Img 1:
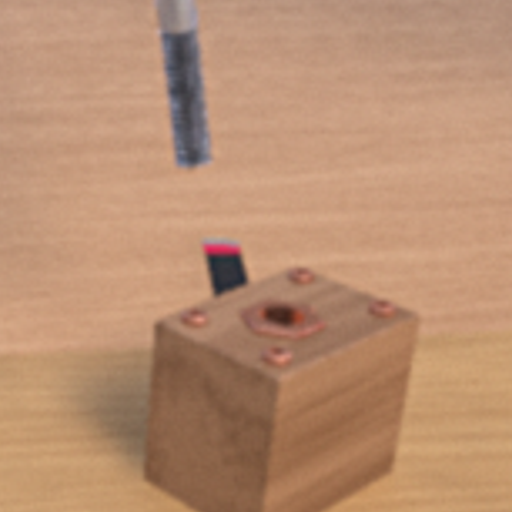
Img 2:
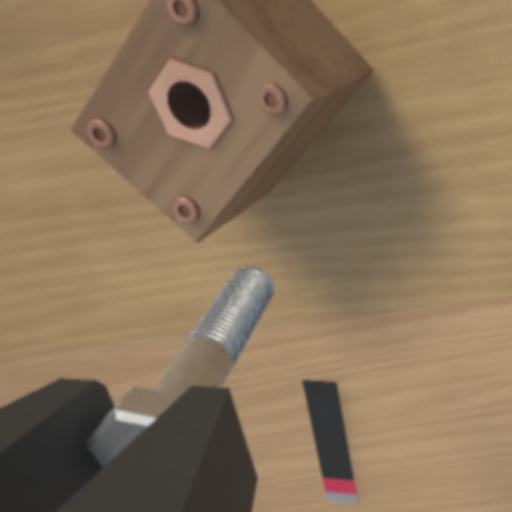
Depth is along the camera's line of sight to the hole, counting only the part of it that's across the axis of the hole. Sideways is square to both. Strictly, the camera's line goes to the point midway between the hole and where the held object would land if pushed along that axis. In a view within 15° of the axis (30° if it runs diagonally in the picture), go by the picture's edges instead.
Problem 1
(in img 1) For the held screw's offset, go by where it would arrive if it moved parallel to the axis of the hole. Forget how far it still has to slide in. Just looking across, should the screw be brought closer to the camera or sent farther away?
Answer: closer
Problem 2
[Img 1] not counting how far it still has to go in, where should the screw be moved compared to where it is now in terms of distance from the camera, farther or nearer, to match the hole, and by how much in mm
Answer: nearer, 24 mm
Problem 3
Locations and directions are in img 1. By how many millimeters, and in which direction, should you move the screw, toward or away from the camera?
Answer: 24 mm toward the camera
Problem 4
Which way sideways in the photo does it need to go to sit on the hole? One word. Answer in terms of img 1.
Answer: right
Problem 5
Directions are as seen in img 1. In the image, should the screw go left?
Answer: No
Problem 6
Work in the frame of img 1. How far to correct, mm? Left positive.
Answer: -21 mm
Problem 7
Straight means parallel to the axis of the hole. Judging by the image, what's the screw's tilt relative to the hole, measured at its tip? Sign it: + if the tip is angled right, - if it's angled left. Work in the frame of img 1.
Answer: 10.7°
